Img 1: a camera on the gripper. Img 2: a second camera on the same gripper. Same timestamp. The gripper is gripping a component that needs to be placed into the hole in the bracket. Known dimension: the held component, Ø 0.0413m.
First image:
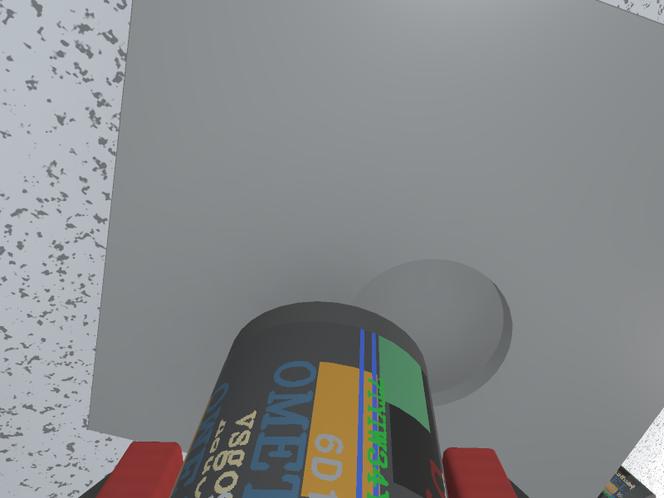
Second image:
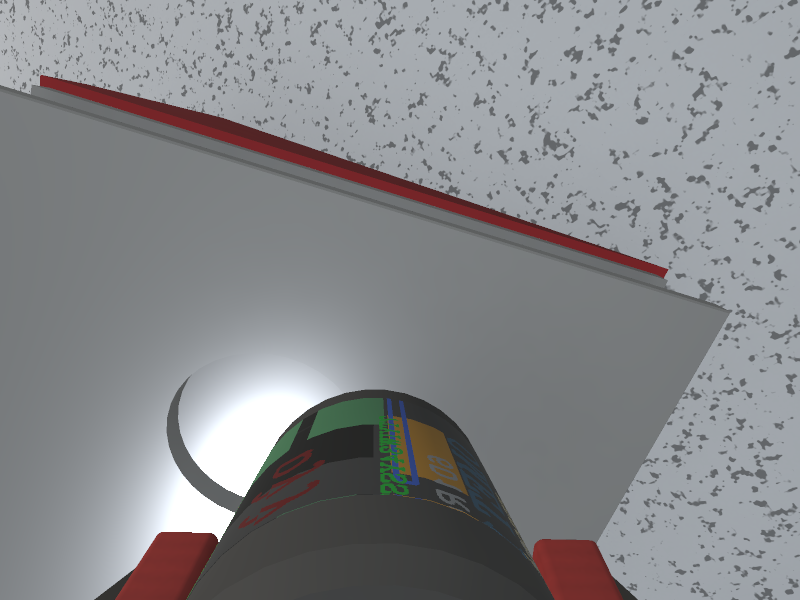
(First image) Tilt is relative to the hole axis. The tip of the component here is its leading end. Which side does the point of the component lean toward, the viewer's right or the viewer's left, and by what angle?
The viewer's right, 7°

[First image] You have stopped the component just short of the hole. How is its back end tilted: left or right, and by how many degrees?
Left, 7°

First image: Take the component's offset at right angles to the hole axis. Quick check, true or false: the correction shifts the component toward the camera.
False

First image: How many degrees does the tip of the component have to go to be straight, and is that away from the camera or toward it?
13°, away from the camera

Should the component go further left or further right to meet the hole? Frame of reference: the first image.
right
